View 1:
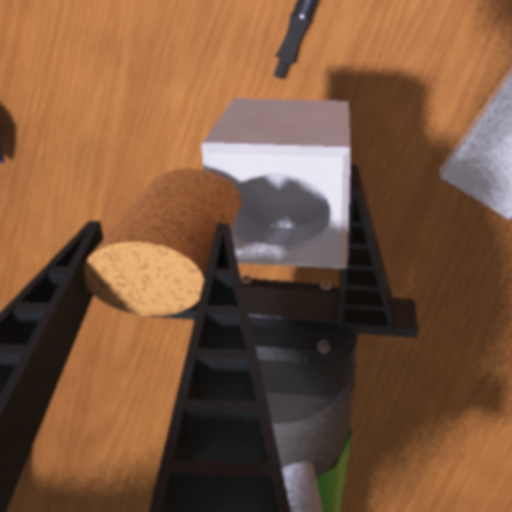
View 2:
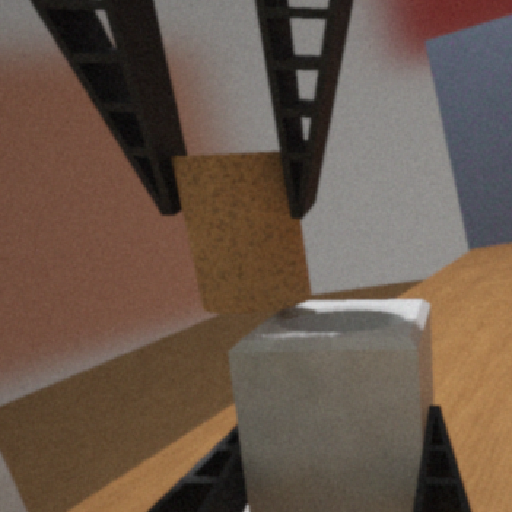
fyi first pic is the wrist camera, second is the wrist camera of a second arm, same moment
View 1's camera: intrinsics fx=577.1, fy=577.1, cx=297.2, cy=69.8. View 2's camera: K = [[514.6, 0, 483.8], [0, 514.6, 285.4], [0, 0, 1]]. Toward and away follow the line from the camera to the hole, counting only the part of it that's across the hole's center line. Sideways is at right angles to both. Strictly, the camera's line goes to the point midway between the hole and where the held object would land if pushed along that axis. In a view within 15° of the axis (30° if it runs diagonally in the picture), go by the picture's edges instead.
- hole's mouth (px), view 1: [276, 212]
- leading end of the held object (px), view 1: [193, 198]
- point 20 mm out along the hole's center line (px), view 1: [267, 247]
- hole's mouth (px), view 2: [343, 318]
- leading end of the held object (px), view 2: [258, 302]
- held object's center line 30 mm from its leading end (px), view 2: [238, 190]
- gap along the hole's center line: 3.4 mm
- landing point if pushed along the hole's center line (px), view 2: [260, 314]
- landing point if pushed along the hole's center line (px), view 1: [196, 193]
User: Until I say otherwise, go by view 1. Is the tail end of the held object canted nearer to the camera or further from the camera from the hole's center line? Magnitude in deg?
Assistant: further, 3°
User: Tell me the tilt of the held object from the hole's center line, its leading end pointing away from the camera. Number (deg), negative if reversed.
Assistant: -3
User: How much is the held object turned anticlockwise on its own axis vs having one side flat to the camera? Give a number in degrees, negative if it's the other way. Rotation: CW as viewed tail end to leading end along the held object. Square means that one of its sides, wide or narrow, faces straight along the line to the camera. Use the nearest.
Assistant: 32
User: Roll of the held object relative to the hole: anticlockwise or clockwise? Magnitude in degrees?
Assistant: anticlockwise, 1°
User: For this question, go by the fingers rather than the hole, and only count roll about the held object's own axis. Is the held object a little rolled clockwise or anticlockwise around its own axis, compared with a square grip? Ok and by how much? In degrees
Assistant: 0°
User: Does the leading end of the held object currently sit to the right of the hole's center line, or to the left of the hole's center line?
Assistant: left
